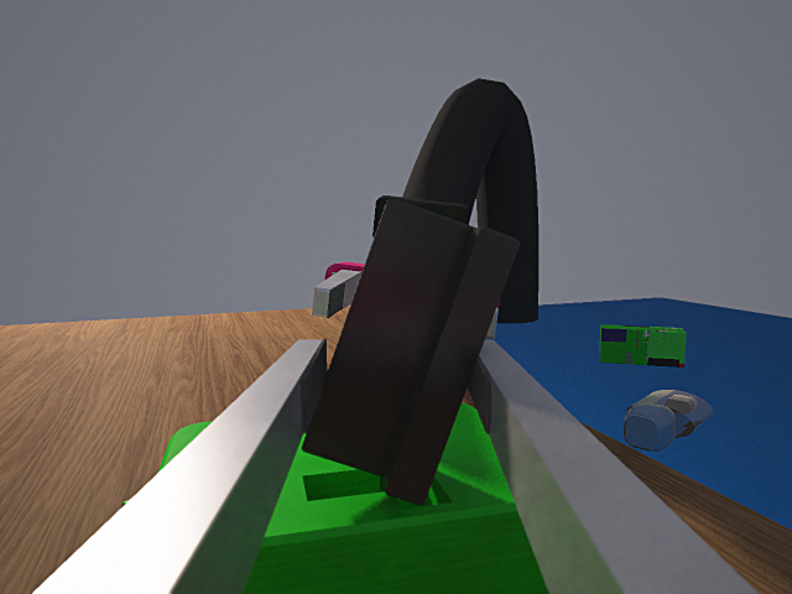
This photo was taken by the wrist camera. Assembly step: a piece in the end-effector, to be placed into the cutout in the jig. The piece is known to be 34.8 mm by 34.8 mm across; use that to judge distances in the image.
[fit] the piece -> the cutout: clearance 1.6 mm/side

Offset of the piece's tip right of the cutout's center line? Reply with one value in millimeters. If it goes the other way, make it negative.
-2.7
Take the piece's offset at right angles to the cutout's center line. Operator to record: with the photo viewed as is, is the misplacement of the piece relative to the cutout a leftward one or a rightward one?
Leftward
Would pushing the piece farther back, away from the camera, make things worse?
No
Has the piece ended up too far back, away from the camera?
No
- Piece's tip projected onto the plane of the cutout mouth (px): [360, 484]
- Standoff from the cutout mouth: 6.8 mm
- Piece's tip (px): [360, 462]
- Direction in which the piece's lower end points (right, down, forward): [-0.33, 0.94, 0.07]
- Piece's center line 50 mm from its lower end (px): [418, 298]
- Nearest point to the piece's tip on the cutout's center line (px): [369, 458]
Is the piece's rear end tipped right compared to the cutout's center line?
Yes
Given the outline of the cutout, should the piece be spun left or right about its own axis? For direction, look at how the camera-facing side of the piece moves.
Right
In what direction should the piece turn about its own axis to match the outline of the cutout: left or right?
Right
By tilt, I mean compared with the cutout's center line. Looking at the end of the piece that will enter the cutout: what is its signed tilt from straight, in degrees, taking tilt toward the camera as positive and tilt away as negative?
2°
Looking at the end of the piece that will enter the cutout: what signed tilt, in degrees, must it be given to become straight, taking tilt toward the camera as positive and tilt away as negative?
-2°
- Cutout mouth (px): [369, 480]
